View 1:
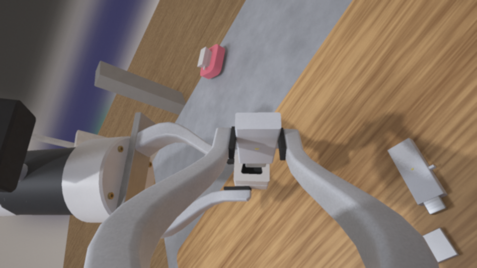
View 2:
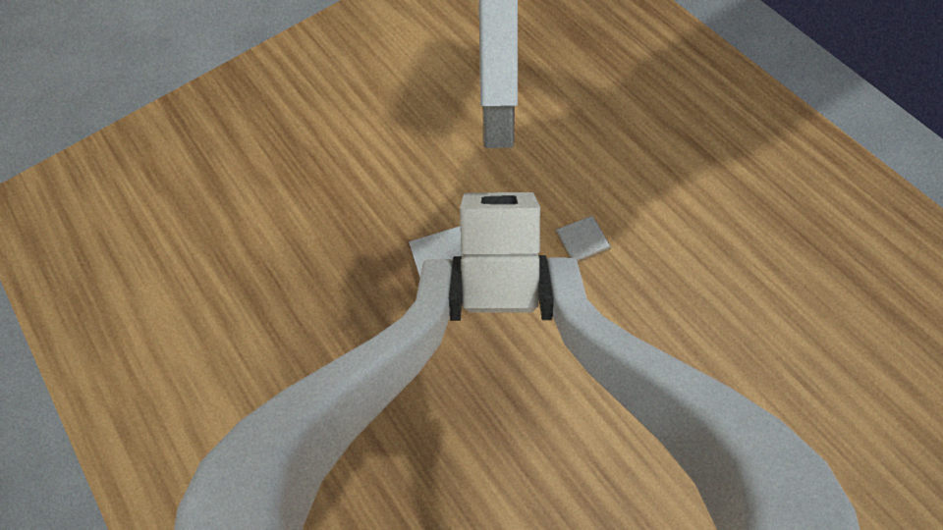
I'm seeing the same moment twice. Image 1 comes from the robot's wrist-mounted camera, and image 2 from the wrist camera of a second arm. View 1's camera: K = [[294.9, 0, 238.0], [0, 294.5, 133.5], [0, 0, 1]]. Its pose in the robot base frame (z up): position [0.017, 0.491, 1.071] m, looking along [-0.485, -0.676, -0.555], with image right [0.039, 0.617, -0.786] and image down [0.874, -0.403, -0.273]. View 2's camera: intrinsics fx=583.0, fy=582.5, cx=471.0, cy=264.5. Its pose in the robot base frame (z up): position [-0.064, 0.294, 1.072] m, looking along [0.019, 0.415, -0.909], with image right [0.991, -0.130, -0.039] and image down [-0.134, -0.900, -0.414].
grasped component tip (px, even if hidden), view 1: [255, 161]
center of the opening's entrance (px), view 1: [251, 167]
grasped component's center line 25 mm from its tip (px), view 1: [256, 147]
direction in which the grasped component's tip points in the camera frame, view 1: [0.04, 0.39, 0.92]
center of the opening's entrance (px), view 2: [499, 199]
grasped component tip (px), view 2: [498, 146]
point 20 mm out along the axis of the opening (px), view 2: [498, 109]
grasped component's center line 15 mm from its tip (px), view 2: [497, 77]
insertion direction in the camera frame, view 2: [0.02, 0.96, 0.27]
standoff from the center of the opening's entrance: 12.0 mm
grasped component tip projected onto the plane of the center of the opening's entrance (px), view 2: [498, 198]
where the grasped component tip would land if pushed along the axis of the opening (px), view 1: [255, 167]
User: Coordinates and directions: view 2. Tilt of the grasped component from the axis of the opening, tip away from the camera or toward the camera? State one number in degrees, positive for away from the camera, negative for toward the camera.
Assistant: 0
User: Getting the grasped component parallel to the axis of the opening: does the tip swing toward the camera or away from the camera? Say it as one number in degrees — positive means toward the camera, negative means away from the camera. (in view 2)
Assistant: 0
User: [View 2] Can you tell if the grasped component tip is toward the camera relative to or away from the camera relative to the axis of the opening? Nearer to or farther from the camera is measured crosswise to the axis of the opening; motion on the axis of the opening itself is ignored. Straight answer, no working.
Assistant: away
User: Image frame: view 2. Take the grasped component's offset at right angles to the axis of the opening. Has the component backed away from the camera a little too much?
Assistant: Yes
